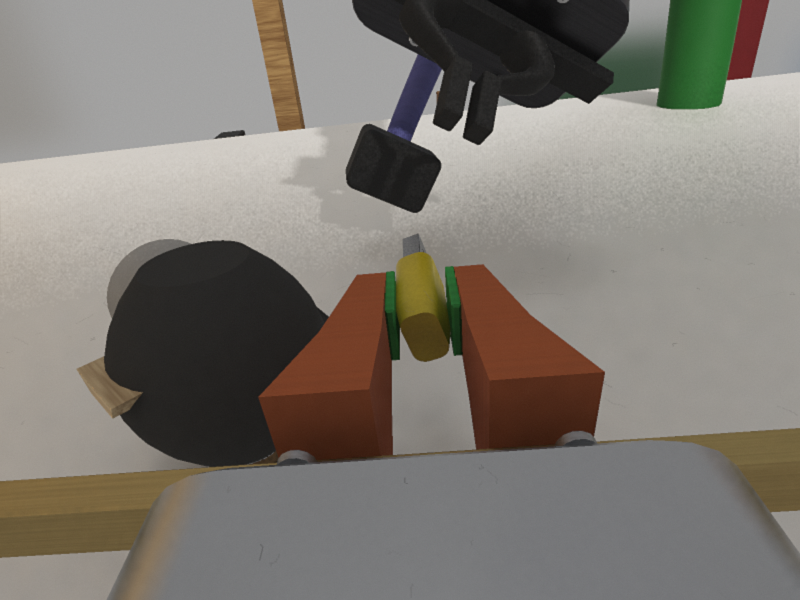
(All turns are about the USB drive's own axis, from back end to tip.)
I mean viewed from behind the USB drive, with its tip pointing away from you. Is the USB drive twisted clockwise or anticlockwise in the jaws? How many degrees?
Anticlockwise, 16°

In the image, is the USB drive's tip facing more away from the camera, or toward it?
Away

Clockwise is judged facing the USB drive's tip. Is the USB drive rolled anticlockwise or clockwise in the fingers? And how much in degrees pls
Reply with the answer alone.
Clockwise, 16°
